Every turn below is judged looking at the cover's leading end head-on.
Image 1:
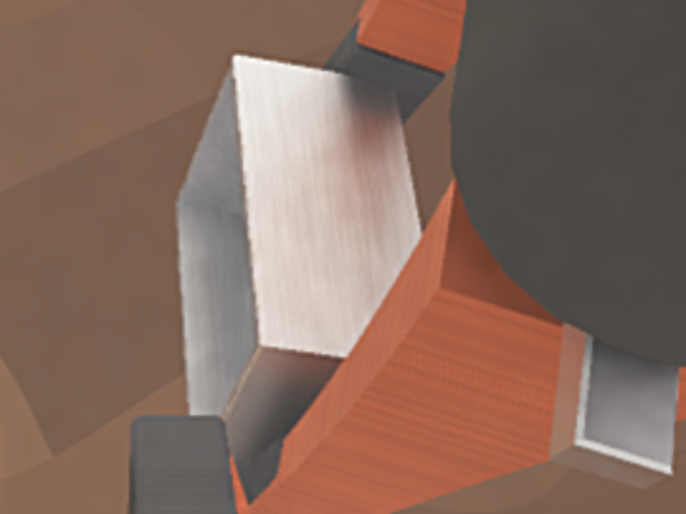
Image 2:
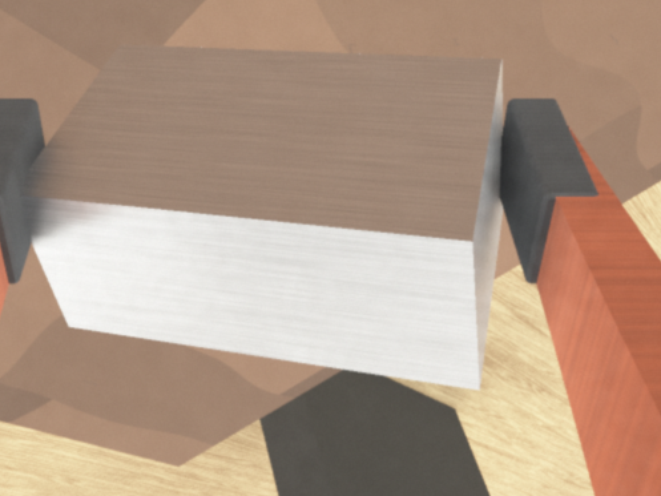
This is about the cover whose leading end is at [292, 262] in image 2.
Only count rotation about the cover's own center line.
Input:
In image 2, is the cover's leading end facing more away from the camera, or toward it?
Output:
away
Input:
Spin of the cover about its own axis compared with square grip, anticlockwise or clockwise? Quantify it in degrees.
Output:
anticlockwise, 17°
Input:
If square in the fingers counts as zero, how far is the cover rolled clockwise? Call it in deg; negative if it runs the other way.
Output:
-17
